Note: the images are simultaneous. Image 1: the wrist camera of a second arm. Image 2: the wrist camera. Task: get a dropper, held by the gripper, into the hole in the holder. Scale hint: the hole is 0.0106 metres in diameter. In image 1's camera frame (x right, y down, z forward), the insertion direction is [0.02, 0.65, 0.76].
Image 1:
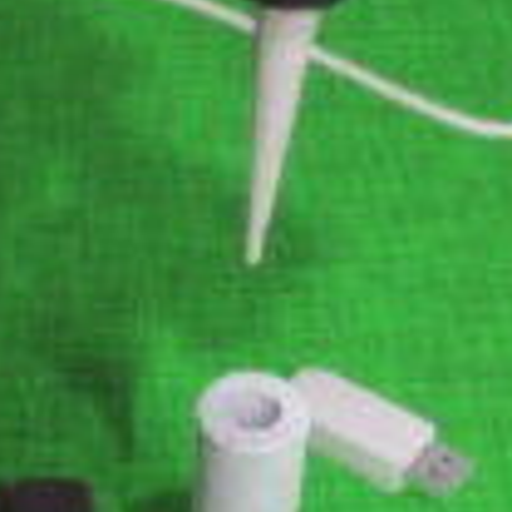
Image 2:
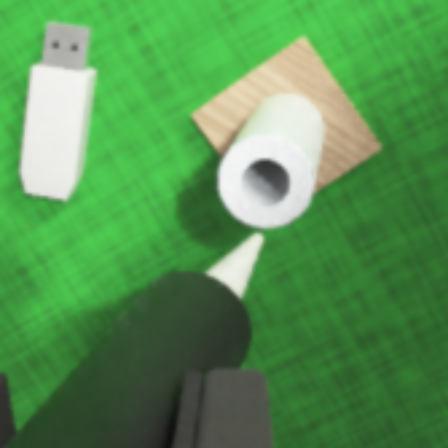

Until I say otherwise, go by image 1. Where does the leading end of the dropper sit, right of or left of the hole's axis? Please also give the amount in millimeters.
left, 3 mm

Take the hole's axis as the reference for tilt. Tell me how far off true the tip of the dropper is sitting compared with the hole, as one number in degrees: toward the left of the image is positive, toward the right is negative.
3°

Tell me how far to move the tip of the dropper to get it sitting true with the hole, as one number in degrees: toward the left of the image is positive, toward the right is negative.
-3°

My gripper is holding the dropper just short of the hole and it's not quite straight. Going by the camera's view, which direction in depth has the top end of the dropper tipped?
Away from the camera

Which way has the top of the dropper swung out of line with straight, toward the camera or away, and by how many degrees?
Away from the camera, 6°

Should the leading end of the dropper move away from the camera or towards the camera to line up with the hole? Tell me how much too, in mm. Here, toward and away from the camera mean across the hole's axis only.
away, 1 mm
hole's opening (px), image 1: (253, 410)
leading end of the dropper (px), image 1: (251, 259)
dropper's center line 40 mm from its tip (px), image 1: (285, 17)
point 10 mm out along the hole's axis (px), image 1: (257, 369)
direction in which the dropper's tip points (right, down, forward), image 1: [-0.04, 0.72, 0.70]
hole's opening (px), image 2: (265, 182)
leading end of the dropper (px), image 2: (257, 239)
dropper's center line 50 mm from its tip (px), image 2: (182, 342)
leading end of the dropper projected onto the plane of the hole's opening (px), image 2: (273, 193)
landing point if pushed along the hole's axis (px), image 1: (238, 411)

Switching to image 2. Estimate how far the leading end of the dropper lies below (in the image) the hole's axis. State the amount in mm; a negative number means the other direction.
2

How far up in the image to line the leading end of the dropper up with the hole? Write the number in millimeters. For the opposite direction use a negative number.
2
